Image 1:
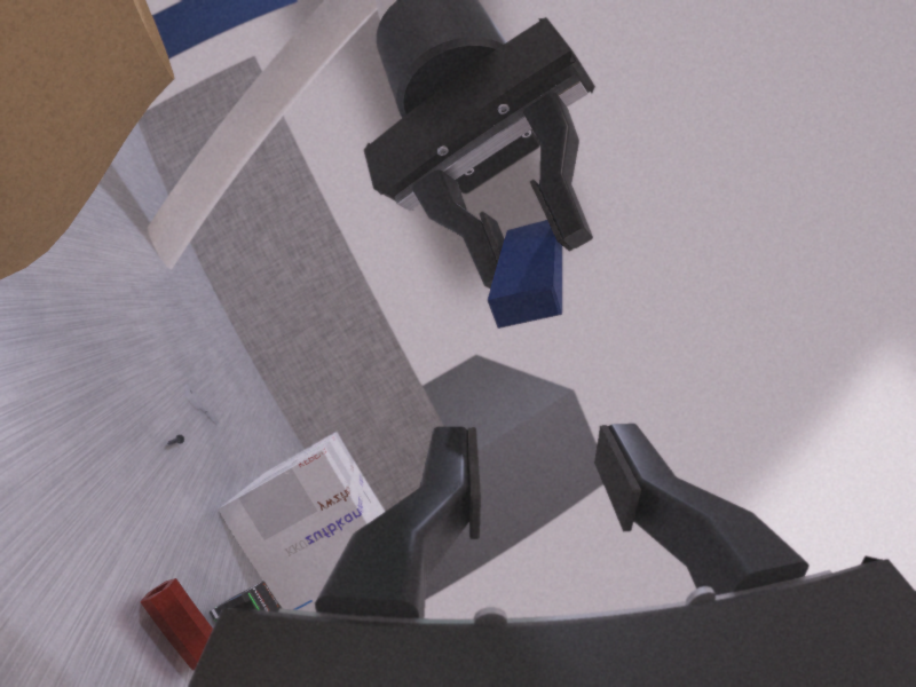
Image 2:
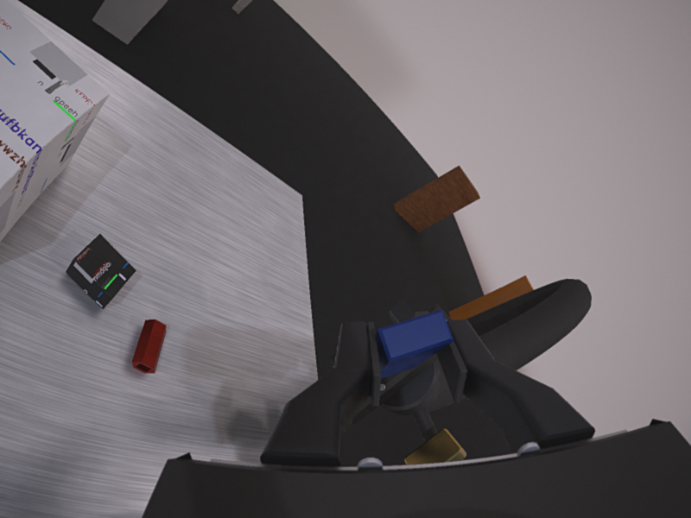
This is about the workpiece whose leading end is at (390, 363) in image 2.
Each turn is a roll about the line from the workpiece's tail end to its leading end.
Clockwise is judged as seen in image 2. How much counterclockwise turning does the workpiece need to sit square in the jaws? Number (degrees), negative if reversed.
-16
